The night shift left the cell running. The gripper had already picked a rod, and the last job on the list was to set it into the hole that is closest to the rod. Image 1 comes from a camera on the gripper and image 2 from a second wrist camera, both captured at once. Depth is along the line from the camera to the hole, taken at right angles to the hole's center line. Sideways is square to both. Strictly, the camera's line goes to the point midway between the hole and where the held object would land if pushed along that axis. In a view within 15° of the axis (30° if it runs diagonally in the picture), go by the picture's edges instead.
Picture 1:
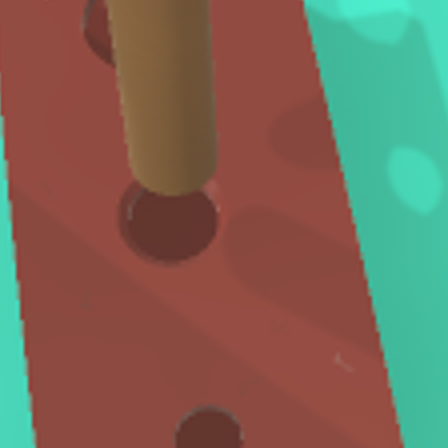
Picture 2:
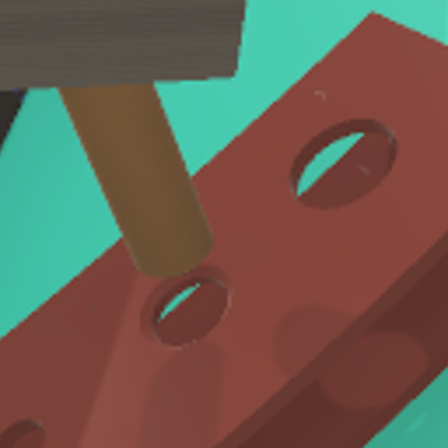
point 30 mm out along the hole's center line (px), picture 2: x=22, y=104
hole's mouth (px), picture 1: x=172, y=215
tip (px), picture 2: x=175, y=254
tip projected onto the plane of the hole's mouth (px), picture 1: x=177, y=191

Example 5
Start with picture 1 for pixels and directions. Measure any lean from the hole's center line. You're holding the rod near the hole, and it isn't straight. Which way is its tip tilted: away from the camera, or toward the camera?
toward
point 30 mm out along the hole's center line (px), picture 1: x=155, y=71
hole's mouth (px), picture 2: x=185, y=305

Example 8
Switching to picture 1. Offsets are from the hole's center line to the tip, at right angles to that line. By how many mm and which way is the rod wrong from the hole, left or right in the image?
0.7 mm right
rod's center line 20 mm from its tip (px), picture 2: x=107, y=89
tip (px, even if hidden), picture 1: x=174, y=163

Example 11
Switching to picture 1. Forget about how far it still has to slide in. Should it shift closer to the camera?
Yes

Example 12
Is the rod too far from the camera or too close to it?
Too far from the camera, by 2.4 mm.
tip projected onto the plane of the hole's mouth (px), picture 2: x=207, y=293

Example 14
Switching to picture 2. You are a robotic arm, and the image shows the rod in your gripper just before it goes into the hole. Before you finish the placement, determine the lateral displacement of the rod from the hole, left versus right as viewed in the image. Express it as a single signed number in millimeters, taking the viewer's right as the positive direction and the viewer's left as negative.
+2.5 mm

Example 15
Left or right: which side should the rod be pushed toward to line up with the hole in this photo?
left
